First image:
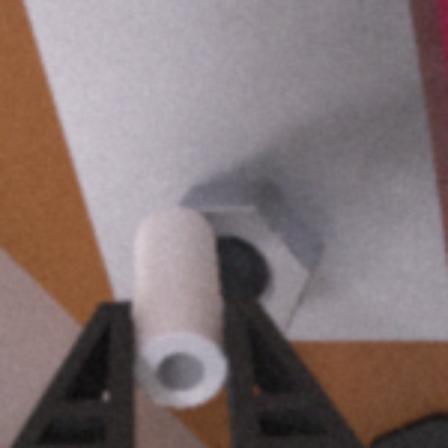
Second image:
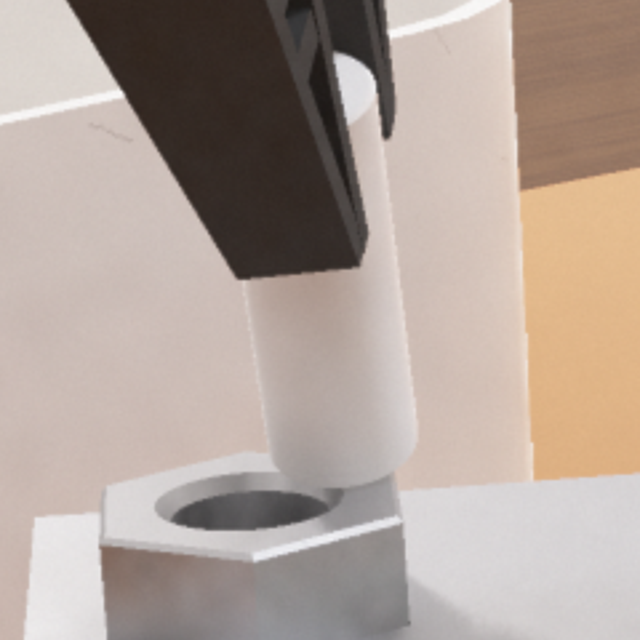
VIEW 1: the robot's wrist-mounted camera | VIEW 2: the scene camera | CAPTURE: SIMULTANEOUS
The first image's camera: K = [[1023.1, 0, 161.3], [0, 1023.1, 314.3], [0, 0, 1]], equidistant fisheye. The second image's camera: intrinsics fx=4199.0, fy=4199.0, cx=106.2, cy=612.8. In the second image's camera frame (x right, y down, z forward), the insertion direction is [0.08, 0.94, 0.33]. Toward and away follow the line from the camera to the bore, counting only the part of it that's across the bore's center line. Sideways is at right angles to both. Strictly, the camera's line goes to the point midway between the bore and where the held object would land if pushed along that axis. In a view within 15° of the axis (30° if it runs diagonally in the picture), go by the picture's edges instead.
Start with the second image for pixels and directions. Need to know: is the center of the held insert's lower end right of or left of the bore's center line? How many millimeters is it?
Right, 7 mm
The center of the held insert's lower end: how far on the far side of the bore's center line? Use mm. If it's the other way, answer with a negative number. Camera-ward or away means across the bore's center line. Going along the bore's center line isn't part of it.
+6
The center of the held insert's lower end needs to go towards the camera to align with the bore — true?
Yes
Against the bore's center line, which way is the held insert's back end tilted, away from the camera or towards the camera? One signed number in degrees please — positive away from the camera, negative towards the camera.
-21
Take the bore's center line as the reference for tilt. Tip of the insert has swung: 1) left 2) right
2
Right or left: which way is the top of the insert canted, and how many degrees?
Left, 4 degrees
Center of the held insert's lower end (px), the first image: (175, 240)
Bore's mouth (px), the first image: (229, 275)
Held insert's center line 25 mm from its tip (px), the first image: (179, 354)
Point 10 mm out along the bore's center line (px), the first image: (204, 316)
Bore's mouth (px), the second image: (248, 500)
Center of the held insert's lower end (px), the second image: (343, 440)
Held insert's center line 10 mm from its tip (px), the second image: (326, 322)
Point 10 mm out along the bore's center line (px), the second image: (238, 355)
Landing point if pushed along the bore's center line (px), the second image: (344, 468)
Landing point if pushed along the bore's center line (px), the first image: (180, 233)
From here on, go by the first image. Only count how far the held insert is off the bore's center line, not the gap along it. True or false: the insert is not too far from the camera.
True
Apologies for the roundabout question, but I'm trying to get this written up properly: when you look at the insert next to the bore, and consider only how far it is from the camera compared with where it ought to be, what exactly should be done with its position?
Move it farther from the camera
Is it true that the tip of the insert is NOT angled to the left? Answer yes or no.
no
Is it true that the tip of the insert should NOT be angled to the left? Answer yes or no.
yes
